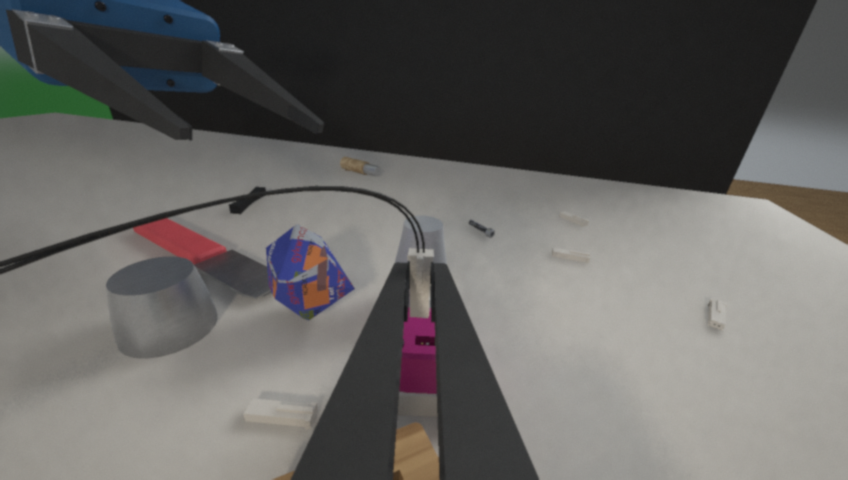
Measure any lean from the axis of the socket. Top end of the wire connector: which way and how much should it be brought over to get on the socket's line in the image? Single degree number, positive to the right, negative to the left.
2°

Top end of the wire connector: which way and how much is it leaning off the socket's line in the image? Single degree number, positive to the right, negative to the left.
-2°

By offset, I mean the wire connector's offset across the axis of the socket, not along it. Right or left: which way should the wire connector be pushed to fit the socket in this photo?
It should be pushed to the right.

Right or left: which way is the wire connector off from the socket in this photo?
It's off to the left.

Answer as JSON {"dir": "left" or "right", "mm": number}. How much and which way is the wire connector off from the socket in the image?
{"dir": "left", "mm": 2.8}
